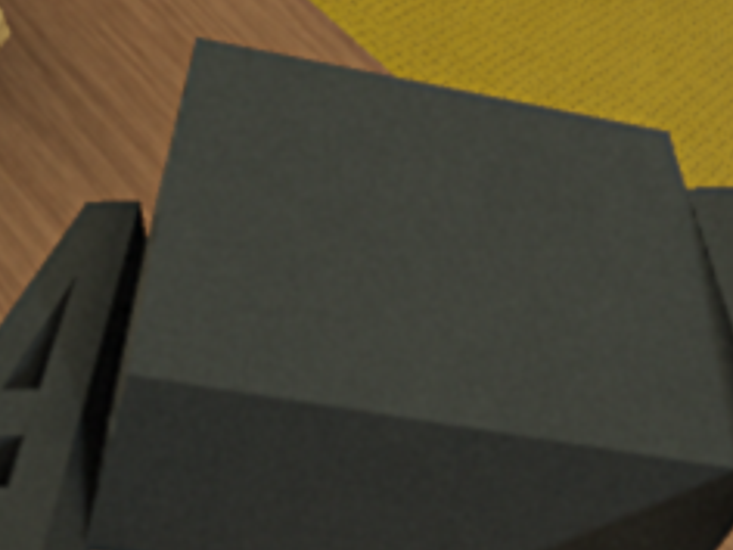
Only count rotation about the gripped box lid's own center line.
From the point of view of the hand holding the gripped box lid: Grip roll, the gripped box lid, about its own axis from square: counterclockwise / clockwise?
clockwise

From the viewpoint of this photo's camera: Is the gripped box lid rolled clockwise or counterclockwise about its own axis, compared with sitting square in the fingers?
clockwise

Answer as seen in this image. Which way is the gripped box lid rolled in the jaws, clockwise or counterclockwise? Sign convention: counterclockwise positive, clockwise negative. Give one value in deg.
-17
